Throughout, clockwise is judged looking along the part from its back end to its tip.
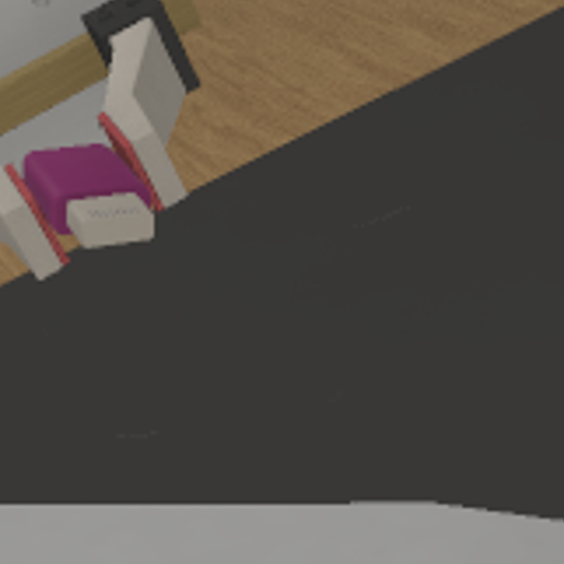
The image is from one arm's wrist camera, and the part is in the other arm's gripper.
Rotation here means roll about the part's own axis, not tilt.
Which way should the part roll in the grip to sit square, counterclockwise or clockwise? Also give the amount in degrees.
25 degrees clockwise
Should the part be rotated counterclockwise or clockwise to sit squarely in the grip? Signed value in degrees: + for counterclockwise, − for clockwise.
-25
